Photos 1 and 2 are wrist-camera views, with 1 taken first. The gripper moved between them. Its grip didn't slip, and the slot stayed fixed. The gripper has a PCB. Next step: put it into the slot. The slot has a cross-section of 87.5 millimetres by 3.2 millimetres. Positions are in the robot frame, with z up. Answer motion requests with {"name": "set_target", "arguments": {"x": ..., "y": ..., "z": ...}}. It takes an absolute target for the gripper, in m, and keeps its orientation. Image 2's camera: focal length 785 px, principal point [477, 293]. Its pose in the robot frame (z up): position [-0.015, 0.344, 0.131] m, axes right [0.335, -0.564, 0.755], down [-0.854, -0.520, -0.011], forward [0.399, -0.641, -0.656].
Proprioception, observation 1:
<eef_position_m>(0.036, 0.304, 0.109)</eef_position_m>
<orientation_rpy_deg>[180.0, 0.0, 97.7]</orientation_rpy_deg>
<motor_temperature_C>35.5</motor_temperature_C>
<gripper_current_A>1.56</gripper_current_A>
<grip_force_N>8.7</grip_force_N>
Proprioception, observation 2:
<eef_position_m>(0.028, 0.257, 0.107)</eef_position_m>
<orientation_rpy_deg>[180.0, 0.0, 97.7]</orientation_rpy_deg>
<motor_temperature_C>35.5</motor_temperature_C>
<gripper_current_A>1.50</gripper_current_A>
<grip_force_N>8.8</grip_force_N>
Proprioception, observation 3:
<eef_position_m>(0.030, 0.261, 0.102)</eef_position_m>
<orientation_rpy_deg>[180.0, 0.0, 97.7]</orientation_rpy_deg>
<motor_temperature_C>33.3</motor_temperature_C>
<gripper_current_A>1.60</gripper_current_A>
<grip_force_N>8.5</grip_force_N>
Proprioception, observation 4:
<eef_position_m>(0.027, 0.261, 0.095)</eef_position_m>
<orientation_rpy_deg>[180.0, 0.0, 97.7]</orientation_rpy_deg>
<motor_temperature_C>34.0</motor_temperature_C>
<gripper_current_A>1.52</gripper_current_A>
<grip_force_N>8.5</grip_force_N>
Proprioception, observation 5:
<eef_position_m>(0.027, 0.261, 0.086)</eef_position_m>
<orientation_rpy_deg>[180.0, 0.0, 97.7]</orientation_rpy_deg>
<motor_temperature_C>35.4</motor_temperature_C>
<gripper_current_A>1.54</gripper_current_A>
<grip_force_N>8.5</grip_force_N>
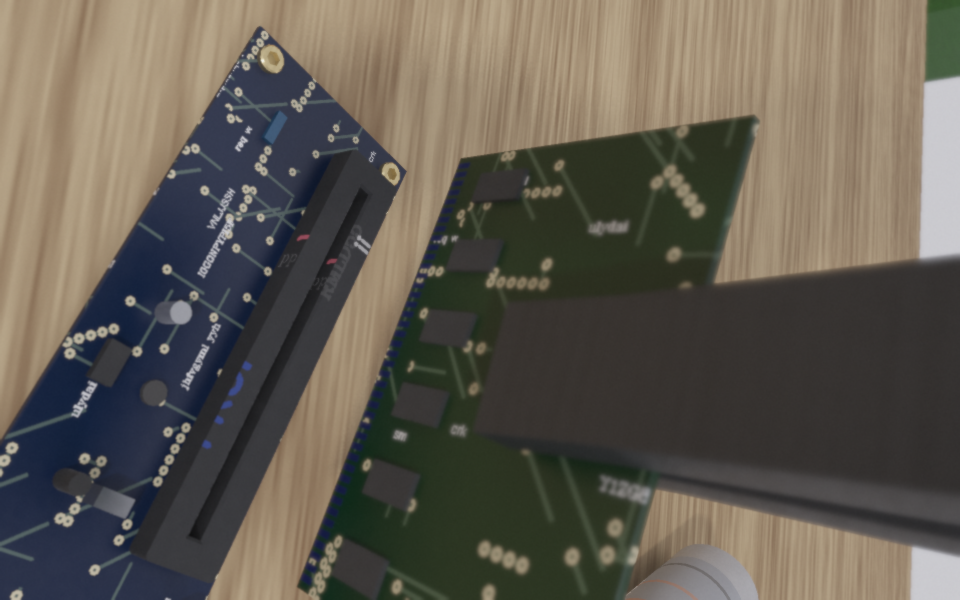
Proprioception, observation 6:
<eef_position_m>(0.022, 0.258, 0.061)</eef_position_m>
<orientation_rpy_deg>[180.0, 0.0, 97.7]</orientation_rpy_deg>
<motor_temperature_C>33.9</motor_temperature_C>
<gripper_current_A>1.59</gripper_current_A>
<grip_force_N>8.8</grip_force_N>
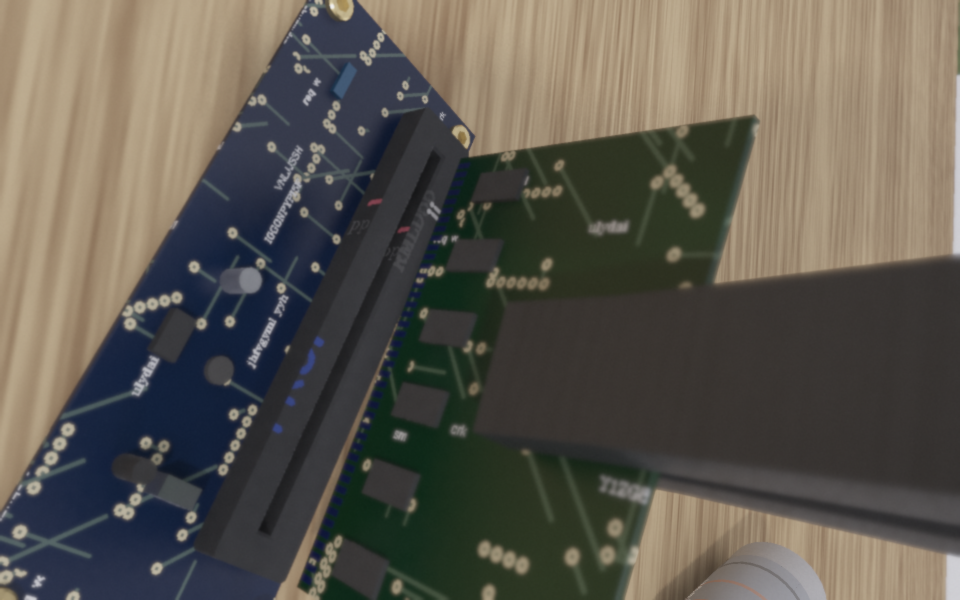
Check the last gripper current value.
1.59 A
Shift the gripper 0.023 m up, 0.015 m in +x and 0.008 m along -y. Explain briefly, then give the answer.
Now at (0.022, 0.258, 0.061)
Move by (0.015, -0.008, 0.023)
x: 0.022 + 0.015 = 0.037
y: 0.258 - 0.008 = 0.250
z: 0.061 + 0.023 = 0.084
So: {"name": "set_target", "arguments": {"x": 0.037, "y": 0.250, "z": 0.084}}
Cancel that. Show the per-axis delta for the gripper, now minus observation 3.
(-0.008, -0.003, -0.041)
